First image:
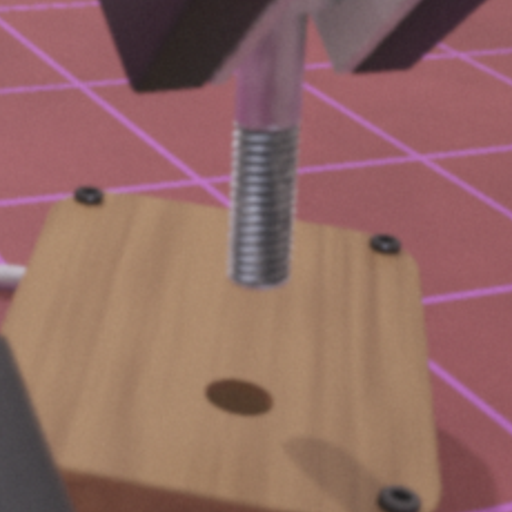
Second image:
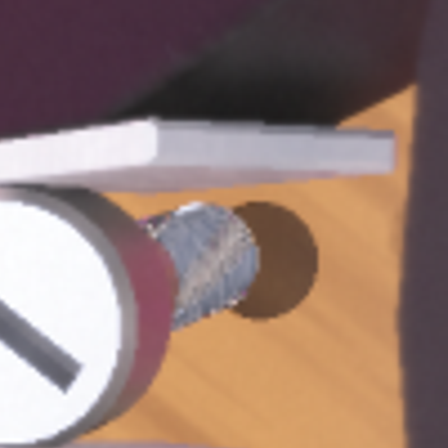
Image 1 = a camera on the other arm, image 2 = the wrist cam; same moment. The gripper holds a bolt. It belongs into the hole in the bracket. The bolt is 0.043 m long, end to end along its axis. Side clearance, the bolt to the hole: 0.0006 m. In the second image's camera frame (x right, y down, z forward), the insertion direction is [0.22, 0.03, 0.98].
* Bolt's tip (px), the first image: (258, 278)
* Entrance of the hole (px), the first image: (239, 397)
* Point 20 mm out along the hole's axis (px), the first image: (269, 261)
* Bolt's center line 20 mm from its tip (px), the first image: (267, 125)
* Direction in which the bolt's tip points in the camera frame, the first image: [0.07, 0.86, 0.51]
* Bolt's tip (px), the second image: (206, 258)
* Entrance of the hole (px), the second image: (259, 260)
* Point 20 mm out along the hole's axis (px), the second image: (217, 255)
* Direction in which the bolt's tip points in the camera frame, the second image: [0.31, -0.07, 0.95]
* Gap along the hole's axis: 17.0 mm
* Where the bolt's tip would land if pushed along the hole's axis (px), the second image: (243, 262)
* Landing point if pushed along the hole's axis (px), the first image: (233, 392)
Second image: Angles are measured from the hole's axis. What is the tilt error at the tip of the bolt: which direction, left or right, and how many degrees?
Right, 6°
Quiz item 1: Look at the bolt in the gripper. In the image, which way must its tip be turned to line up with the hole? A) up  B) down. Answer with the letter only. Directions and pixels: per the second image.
B
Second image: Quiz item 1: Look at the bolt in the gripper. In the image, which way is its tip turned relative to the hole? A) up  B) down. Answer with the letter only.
A
